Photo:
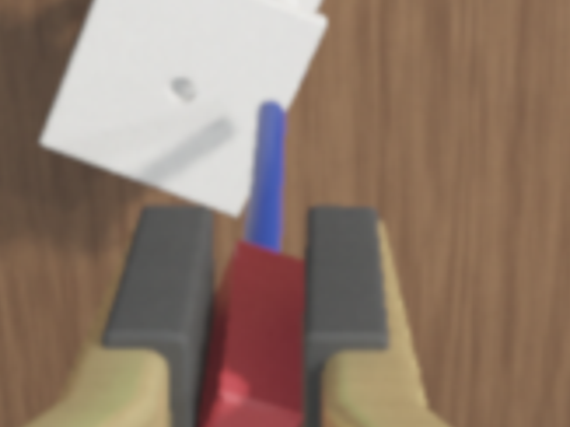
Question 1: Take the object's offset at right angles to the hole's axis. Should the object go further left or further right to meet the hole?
left
